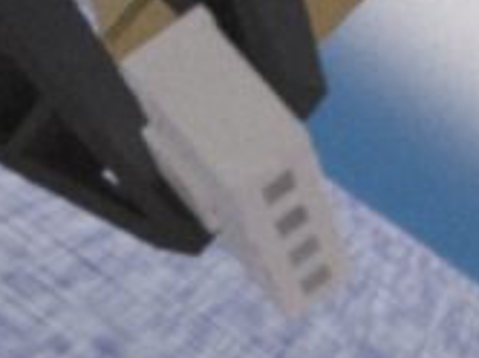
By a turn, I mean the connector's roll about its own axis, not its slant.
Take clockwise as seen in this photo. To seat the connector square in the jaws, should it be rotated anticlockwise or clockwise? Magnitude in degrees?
32 degrees anticlockwise
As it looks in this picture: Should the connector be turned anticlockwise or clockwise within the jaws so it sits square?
anticlockwise
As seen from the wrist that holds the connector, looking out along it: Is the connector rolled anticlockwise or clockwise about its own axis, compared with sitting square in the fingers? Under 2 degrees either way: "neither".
anticlockwise
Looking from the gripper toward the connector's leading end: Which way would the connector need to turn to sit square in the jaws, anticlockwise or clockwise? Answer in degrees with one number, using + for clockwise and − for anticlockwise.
+32
